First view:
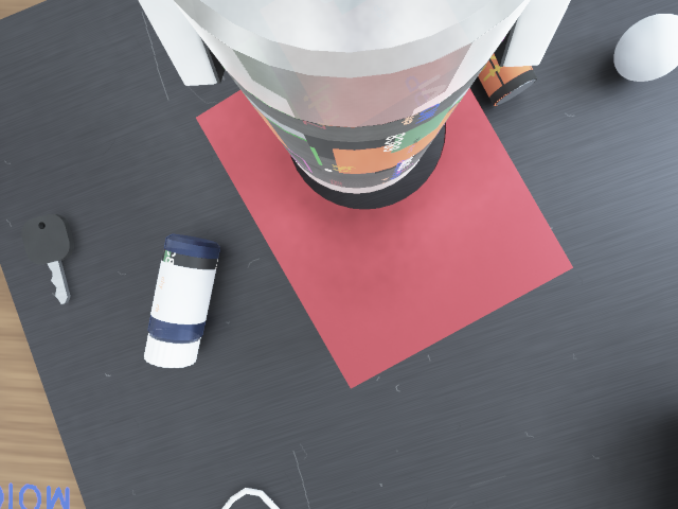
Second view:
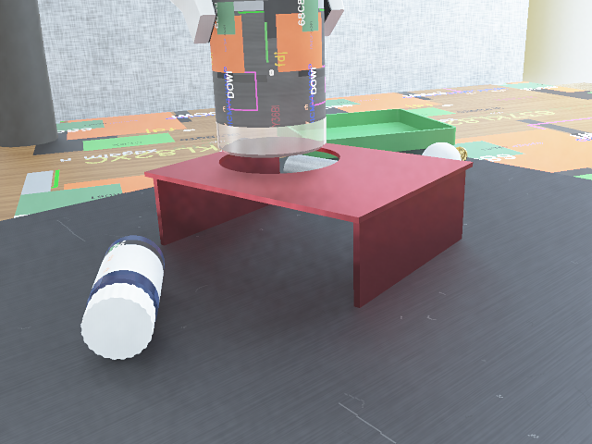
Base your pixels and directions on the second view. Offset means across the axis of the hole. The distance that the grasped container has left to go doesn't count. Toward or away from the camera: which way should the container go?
Toward the camera

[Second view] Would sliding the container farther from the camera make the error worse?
Yes

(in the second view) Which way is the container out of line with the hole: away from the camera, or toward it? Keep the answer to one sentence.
It is out of line away from the camera.

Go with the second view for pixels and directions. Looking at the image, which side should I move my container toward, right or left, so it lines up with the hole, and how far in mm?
Right, 4 mm
